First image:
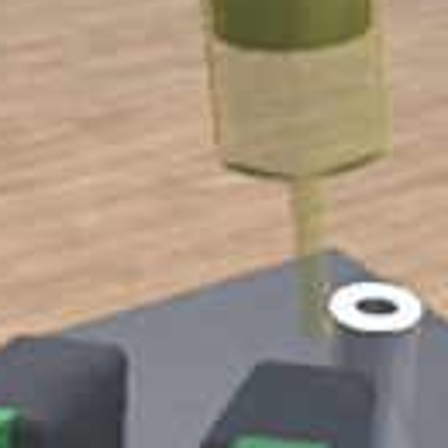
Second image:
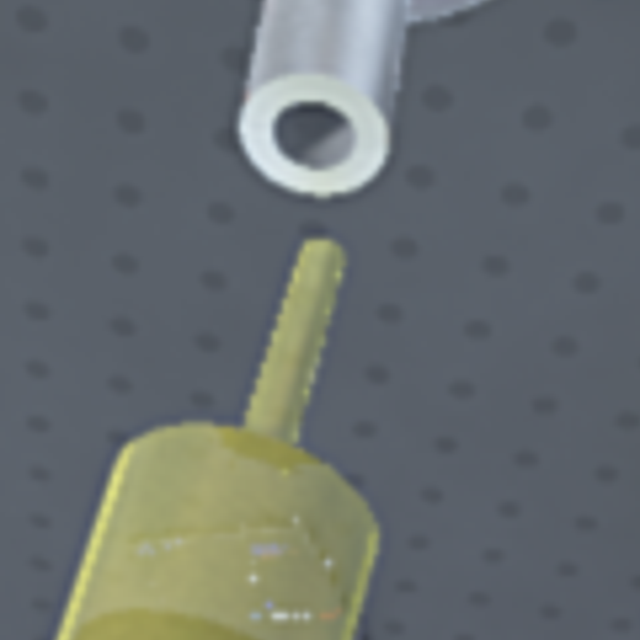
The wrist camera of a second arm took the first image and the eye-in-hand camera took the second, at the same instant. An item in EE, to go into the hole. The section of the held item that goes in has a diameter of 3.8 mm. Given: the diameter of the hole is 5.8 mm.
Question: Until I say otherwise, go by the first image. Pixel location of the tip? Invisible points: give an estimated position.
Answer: (317, 334)
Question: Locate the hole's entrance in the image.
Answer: (376, 306)
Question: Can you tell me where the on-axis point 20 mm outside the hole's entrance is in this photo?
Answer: (388, 148)
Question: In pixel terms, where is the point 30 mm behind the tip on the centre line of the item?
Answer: (297, 80)
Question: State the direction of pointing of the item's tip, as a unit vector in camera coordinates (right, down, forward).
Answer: [0.04, 0.91, 0.42]
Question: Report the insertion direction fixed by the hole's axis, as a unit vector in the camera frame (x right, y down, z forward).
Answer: [-0.08, 0.89, 0.45]
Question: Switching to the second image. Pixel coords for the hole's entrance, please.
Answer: (314, 135)
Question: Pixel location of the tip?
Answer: (324, 254)
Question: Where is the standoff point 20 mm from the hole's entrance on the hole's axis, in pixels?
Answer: (273, 365)
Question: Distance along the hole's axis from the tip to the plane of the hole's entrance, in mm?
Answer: 0.3 mm
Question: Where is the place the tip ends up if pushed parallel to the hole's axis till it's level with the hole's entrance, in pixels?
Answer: (324, 250)
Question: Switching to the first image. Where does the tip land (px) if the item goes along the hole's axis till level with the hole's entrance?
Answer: (317, 337)
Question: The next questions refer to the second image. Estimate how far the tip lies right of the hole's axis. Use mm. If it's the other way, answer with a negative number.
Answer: 2.1
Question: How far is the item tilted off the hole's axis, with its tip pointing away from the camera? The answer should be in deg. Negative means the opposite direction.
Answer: -4
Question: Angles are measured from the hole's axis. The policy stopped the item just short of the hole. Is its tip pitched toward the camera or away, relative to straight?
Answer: Its tip is pitched toward the camera.
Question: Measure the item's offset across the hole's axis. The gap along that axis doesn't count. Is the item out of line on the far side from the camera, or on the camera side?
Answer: On the far side from the camera, 10.0 mm.
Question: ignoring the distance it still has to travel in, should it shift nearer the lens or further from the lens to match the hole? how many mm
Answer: nearer the lens, 10.0 mm
